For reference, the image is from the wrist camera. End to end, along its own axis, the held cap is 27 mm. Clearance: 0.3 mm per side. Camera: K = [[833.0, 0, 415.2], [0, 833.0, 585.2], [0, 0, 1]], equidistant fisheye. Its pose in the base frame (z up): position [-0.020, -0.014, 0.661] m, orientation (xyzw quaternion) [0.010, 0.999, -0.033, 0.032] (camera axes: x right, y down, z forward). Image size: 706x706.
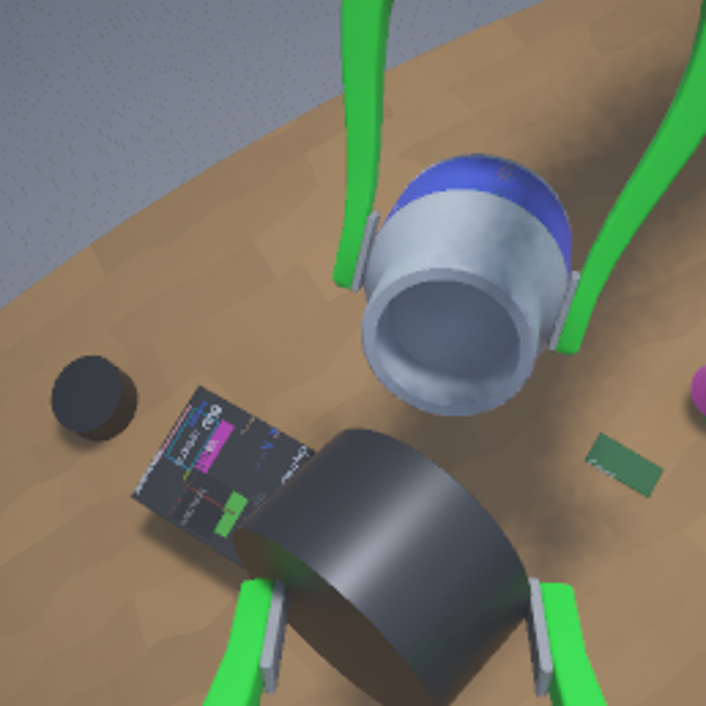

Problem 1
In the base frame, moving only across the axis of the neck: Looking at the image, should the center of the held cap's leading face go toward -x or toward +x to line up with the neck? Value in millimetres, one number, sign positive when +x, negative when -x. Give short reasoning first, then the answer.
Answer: Move to the right ≈ -6.7 mm, along [-0.95, 0.28, -0.10]
Move further from the camera ≈ 0.4 mm, along [0.26, 0.59, -0.76]
x: -6.7 × -0.95 + 0.4 × 0.26 = 6.5 mm
So: 6.5
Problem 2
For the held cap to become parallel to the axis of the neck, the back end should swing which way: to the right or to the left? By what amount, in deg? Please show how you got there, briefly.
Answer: Leading end at (427, 529)
20 mm back along its center line: (355, 604)
If it were straight, that would be at (407, 608)
The difference has a component of 50.9 px to the left
At about 5.7 px/mm, that's 50.9 / 5.7 = 8.9 mm
Its back end leans asin(8.9 / 20) = 26° that way, so its leading end points to the right
So: 26 deg right
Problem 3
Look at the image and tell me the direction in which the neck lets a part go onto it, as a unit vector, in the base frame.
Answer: [-0.16, -0.75, -0.64]
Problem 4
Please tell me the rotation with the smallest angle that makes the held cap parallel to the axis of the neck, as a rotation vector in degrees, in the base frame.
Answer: [13, -22, 23]
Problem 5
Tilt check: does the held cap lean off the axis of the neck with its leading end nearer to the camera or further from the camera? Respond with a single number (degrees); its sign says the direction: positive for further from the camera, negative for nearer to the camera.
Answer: -23
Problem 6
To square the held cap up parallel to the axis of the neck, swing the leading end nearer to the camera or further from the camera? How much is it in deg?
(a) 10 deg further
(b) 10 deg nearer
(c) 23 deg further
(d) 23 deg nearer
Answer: c
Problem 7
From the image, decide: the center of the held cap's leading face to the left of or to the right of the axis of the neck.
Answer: right
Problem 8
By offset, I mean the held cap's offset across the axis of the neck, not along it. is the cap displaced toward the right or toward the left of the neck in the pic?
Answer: toward the right
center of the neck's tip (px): (447, 345)
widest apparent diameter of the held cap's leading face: 263 px
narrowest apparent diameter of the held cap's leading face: 99 px
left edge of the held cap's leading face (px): (331, 449)
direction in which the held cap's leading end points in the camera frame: [0.65, -0.69, 0.32]
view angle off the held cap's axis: 68 deg
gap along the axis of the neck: 66.5 mm
